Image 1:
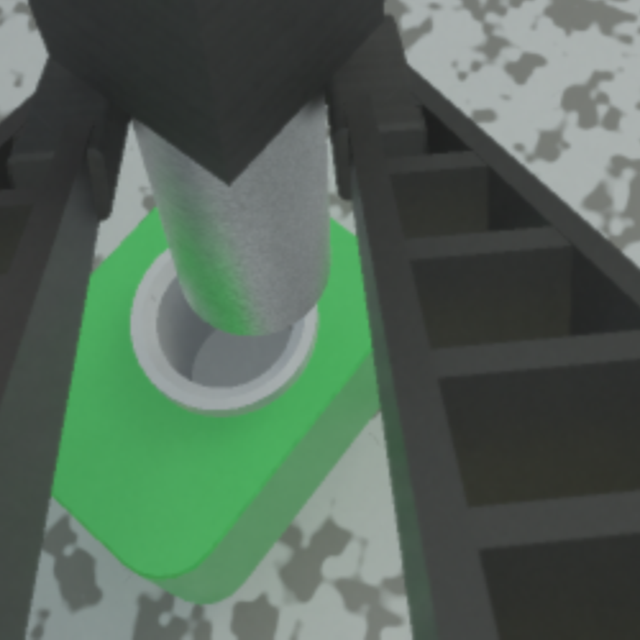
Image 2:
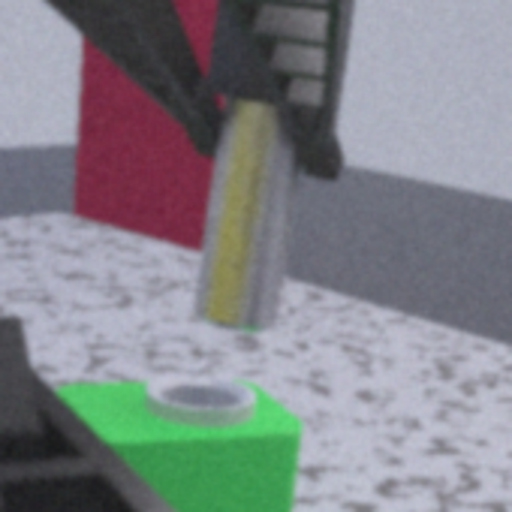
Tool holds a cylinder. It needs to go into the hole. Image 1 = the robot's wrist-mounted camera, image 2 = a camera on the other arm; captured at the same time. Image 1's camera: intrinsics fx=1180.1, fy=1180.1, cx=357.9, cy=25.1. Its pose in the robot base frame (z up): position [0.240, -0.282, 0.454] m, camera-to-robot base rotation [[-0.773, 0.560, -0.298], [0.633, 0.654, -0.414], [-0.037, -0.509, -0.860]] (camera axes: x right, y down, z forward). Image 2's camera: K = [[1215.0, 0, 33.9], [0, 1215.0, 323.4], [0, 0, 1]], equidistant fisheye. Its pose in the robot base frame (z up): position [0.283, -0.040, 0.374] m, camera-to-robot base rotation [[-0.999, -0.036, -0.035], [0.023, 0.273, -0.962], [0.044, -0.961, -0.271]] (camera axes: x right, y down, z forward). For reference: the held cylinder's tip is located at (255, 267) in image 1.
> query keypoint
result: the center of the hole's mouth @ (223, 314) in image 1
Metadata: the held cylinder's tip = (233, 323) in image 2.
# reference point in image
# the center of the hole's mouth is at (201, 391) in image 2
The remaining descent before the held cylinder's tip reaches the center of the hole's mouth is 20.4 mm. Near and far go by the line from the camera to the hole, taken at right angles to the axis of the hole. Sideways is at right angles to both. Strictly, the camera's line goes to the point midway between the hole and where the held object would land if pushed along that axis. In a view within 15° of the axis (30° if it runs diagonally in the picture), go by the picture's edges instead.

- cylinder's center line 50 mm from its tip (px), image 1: (224, 79)
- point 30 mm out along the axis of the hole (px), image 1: (193, 248)
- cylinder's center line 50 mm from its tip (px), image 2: (263, 132)
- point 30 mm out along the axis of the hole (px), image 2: (210, 282)
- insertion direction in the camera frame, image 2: [-0.04, 0.96, 0.27]
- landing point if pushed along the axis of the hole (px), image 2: (226, 397)
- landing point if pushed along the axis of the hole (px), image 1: (270, 310)

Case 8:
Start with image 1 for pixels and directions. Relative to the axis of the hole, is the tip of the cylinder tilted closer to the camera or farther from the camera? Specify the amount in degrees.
closer, 3.5°

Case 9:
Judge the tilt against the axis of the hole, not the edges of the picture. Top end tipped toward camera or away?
away

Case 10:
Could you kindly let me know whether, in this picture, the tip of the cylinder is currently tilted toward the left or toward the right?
The tip is tilted toward the left.
